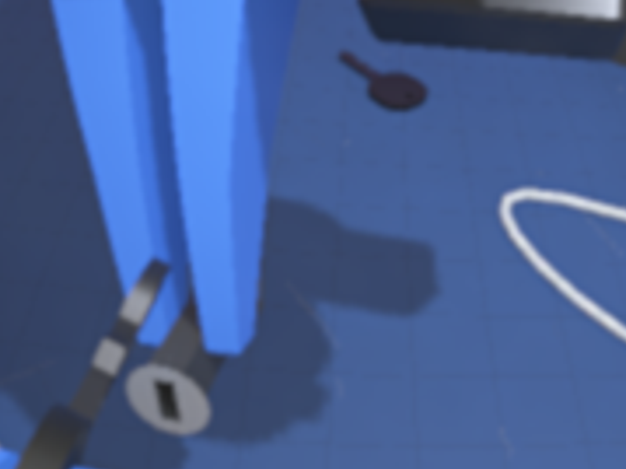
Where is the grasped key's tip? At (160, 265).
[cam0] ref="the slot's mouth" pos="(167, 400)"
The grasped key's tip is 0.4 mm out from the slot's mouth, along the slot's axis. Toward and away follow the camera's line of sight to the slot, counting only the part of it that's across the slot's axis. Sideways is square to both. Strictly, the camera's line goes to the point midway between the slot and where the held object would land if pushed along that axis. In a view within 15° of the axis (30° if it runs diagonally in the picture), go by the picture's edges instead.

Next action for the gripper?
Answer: Tilt the grasped key's tail end 5° left and 9° towards the camera, pivoting on its tip. Twist it 25° counterclockwise, as seen from its tail end. Move the grasped key 0.0109 m right and 0.0231 m away from the camera. Then slide it straight in.
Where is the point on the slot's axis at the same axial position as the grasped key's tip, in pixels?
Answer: (166, 402)
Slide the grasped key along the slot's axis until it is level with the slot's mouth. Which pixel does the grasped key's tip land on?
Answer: (161, 263)
